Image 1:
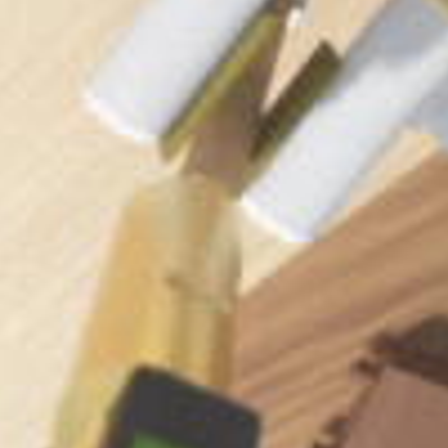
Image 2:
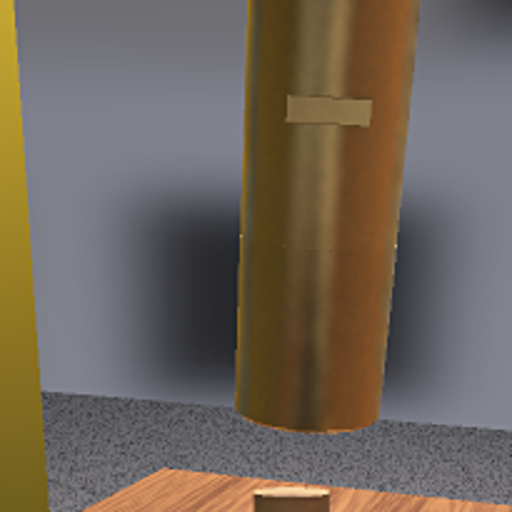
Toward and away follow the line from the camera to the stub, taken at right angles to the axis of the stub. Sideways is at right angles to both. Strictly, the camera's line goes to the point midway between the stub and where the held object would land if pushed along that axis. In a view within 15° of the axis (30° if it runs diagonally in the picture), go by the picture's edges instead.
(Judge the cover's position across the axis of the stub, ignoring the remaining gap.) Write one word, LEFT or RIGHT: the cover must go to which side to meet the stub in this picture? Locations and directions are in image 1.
RIGHT
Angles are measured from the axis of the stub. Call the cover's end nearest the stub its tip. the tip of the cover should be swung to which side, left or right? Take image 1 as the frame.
right
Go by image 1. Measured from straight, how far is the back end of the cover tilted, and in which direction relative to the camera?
14°, toward the camera
